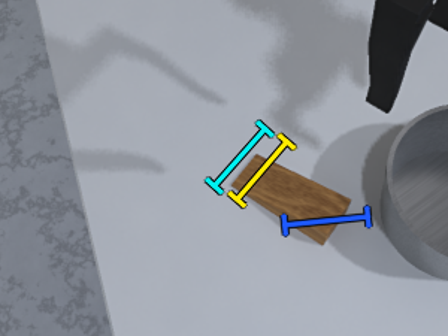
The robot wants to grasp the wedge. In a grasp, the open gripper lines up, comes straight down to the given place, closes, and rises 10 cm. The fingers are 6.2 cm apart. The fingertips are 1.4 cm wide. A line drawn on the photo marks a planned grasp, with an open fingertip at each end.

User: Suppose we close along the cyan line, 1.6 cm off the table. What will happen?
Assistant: The fingers miss it, and close on air.
